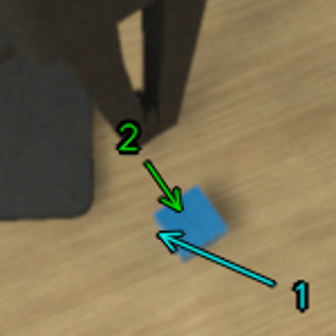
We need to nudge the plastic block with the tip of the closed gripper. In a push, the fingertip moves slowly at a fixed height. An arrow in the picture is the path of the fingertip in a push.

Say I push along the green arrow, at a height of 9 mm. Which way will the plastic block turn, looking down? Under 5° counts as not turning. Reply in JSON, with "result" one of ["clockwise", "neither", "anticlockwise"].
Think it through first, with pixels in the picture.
The push goes from [147, 163] to [179, 209].
In the picture, it goes mostly down.
The center of mass is at [190, 224].
The push's line passes through the center of mass.
Pushing down, through the center of mass, slides it with almost no turn.
Answer: {"result": "neither"}
